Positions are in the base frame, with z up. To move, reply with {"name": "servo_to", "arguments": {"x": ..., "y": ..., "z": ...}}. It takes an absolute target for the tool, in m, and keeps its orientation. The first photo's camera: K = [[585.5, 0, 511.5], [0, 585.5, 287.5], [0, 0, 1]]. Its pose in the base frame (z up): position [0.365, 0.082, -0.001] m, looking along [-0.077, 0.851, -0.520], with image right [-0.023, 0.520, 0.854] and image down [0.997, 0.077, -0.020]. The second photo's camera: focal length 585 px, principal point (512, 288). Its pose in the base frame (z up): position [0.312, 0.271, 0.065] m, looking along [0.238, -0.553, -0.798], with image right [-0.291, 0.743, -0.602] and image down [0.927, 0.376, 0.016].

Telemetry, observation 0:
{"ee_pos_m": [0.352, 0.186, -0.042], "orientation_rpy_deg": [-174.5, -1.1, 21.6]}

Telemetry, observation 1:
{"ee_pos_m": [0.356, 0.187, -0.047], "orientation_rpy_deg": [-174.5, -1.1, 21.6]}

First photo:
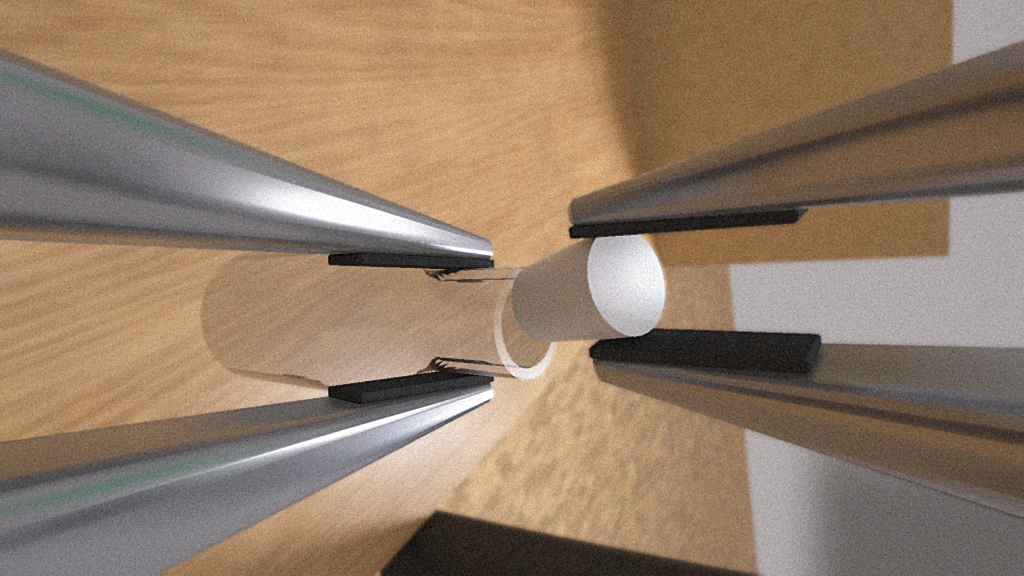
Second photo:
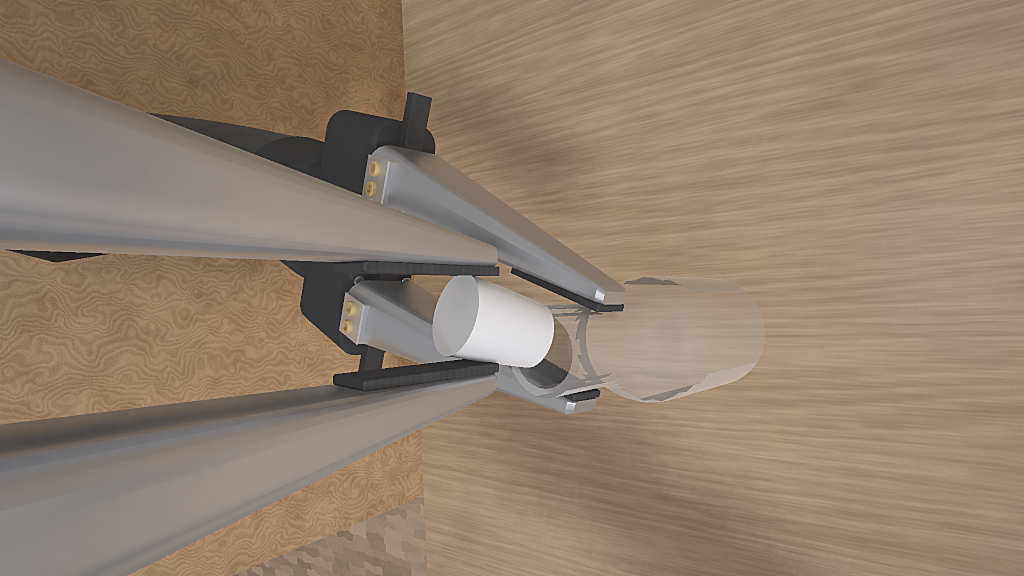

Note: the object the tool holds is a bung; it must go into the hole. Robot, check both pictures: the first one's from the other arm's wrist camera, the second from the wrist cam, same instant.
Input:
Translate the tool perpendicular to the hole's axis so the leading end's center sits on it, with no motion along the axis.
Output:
{"name": "servo_to", "arguments": {"x": 0.360, "y": 0.189, "z": -0.047}}
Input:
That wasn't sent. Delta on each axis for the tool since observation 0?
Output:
[0.004, 0.001, -0.005]
